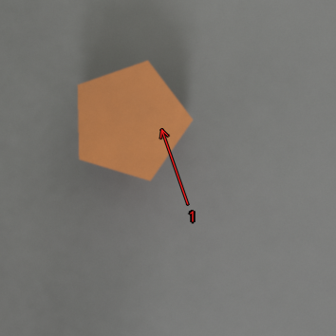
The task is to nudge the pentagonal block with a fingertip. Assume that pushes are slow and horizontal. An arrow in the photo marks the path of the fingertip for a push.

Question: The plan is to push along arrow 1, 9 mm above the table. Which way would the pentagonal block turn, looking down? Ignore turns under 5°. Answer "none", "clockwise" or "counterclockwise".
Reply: counterclockwise
